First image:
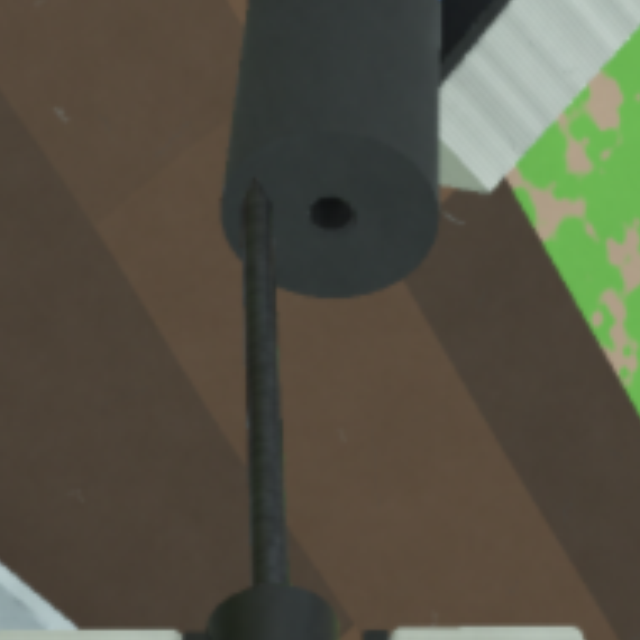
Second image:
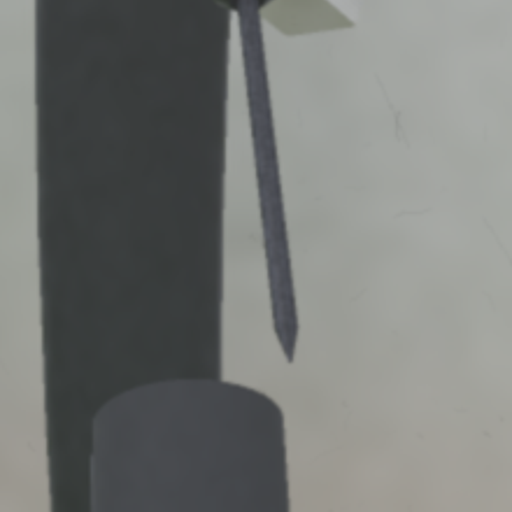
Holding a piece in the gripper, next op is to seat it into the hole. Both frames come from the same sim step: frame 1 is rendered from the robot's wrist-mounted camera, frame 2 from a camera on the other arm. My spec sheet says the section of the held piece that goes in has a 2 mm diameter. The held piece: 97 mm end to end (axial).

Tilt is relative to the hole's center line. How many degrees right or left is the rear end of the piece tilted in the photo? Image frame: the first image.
5° right.
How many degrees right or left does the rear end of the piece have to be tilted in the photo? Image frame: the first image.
5° left.
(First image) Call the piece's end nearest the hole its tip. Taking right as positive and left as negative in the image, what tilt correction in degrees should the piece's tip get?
5°
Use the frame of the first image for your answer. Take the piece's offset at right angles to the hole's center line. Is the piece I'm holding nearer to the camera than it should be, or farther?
It's nearer than it should be.
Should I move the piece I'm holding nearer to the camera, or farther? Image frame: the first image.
I should move it farther.
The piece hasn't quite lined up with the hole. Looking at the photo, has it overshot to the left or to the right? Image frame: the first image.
It has overshot to the left.
